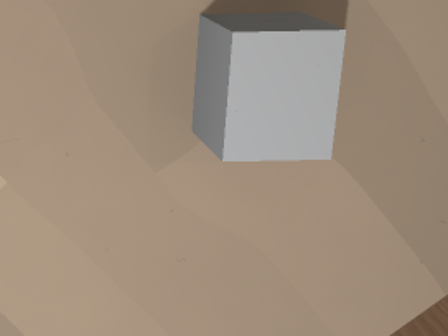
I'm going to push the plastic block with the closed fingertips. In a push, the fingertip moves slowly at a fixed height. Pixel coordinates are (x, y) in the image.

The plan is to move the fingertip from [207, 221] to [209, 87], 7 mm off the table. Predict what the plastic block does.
It slides, and turns clockwise by about 25° (seen from above).
